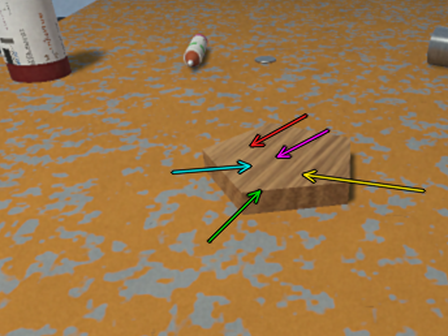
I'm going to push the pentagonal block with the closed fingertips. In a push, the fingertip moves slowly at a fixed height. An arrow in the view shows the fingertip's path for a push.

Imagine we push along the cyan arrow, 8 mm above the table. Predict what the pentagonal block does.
It slides along with almost no turn.
